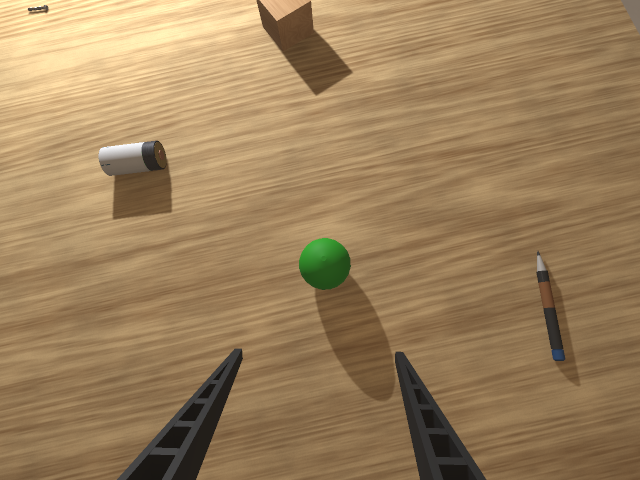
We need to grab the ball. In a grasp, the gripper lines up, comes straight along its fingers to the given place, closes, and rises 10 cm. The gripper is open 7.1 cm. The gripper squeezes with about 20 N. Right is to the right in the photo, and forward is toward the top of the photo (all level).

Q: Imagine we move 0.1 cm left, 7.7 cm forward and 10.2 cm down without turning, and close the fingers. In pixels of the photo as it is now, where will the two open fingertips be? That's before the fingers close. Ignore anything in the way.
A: [278, 246] and [369, 246]

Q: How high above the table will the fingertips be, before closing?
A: 3.4 cm

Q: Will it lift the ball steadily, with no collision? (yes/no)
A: no

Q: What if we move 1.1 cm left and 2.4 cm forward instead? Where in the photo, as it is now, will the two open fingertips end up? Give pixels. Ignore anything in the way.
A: [221, 302] and [368, 304]

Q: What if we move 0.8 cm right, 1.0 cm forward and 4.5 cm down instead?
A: [275, 333] and [397, 335]

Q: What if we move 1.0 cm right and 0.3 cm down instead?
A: [264, 354] and [415, 356]

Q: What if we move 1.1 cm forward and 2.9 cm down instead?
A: [256, 331] and [386, 333]

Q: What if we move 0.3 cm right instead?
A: [249, 353] and [402, 356]

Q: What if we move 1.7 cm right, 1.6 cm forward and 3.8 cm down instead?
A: [289, 322] and [414, 323]

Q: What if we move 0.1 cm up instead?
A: [241, 353] and [395, 356]
